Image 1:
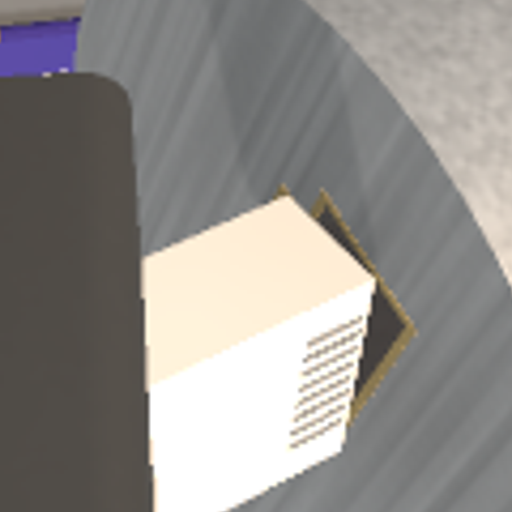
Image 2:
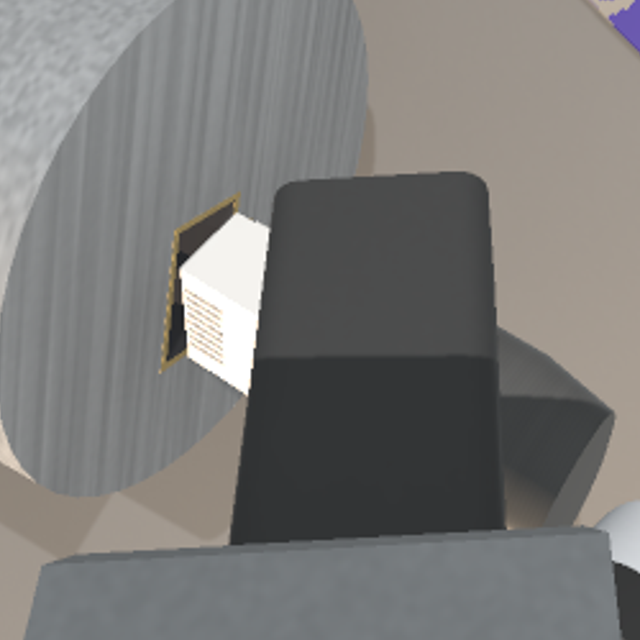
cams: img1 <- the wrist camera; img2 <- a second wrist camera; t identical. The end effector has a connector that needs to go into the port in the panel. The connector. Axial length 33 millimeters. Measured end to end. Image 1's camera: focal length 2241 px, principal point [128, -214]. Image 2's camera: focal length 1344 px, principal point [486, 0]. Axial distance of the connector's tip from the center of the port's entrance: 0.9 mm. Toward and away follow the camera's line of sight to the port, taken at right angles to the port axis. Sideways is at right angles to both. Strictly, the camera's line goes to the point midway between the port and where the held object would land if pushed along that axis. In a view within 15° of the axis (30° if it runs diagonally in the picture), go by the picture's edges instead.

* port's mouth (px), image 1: [333, 315]
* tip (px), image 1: [318, 321]
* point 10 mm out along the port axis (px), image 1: [164, 403]
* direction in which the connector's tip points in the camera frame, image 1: [0.81, -0.25, 0.53]
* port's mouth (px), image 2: [200, 281]
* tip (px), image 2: [210, 284]
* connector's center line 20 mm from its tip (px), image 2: [420, 414]
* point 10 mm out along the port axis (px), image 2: [304, 331]
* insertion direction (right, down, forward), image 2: [-0.87, -0.30, 0.38]
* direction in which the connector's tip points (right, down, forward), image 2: [-0.85, -0.41, 0.34]
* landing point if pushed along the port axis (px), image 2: [201, 280]
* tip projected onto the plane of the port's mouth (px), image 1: [332, 314]
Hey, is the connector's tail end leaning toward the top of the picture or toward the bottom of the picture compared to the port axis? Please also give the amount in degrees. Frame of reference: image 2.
5° down
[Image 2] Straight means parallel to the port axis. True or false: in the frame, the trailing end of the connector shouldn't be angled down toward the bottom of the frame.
True
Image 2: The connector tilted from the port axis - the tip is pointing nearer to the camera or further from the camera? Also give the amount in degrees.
4° nearer
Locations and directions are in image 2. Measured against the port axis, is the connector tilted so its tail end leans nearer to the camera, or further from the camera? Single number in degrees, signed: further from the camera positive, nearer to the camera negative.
4
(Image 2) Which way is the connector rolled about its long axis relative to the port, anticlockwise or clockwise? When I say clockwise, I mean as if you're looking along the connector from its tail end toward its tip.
anticlockwise
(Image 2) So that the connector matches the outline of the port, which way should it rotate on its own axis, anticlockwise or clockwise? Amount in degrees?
21° clockwise
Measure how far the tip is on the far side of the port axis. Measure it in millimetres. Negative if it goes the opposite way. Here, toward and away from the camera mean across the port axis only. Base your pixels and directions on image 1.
0.1
